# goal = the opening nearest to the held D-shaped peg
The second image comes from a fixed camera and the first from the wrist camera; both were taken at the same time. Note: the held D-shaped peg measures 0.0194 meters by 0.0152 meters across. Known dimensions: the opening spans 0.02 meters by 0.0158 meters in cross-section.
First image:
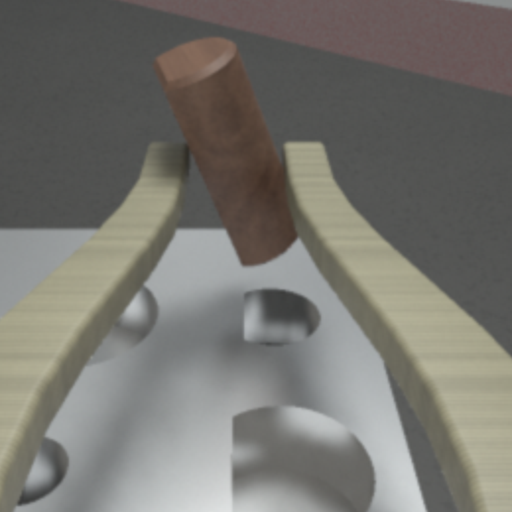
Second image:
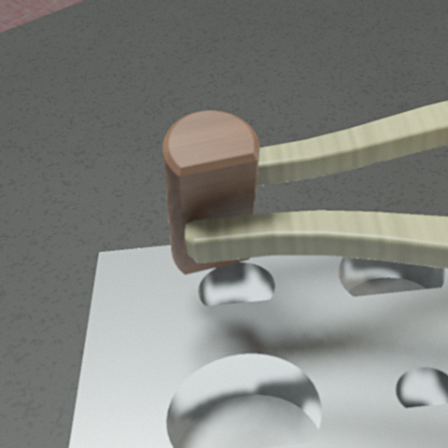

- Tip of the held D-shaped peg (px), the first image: (259, 239)
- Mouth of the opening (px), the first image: (272, 315)
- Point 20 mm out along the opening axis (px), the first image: (274, 230)
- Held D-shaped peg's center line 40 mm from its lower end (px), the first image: (187, 68)
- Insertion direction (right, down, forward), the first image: [0.00, 0.92, 0.39]
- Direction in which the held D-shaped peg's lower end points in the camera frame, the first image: [0.34, 0.82, 0.46]
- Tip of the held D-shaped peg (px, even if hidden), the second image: (211, 250)
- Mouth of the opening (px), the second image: (236, 287)
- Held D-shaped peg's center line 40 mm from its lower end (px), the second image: (211, 148)
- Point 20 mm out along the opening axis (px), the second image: (228, 226)
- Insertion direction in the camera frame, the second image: [0.04, 0.79, 0.61]
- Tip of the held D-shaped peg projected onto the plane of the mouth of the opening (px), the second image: (218, 296)
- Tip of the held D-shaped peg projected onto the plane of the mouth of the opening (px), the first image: (258, 301)
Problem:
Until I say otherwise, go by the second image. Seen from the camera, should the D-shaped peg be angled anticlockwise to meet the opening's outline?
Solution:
No
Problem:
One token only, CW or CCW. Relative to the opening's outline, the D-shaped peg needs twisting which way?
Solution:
CW
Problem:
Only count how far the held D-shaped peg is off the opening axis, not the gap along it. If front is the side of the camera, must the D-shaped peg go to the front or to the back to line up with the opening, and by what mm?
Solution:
To the back, 2 mm.
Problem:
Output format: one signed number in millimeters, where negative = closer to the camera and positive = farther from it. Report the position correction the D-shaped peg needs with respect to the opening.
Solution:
2
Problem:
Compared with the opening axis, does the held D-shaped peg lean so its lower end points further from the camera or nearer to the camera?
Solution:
Further
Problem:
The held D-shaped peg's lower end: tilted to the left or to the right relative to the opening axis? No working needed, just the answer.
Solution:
Left
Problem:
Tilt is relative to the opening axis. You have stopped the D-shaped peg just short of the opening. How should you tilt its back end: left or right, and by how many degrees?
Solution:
Left, 4.6°
